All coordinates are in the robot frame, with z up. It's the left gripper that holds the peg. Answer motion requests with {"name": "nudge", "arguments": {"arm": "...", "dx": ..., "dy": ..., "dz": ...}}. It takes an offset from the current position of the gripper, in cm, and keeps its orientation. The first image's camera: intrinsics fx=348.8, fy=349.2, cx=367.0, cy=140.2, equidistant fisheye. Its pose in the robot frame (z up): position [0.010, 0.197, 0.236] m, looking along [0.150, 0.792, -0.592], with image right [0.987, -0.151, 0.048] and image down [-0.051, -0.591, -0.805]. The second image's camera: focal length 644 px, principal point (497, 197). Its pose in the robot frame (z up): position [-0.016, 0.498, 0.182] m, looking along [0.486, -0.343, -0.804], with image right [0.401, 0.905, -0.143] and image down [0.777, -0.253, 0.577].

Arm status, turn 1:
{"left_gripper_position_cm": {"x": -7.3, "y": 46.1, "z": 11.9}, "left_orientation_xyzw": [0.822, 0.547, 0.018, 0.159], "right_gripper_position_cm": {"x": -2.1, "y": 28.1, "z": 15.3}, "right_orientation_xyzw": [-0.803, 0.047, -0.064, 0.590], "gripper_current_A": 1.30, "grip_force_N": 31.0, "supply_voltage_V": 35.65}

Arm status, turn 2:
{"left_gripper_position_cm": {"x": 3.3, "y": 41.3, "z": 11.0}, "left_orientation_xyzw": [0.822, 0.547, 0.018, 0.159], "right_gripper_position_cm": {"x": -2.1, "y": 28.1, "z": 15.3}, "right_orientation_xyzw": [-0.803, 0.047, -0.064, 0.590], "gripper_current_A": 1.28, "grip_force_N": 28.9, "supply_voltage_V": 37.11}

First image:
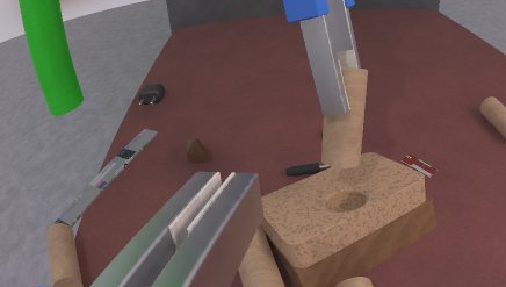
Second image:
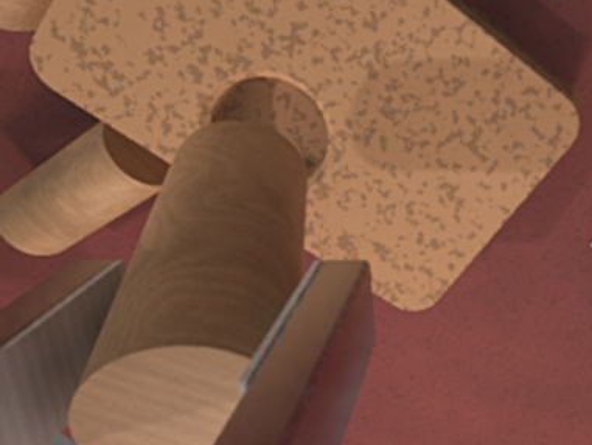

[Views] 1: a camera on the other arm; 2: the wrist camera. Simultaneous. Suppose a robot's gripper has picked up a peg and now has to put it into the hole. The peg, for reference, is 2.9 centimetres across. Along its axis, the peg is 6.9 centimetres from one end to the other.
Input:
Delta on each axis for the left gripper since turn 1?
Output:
{"x": 10.6, "y": -4.8, "z": -0.9}
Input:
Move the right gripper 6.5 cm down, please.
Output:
{"name": "nudge", "arguments": {"arm": "right", "dx": 0.0, "dy": 0.0, "dz": -6.5}}
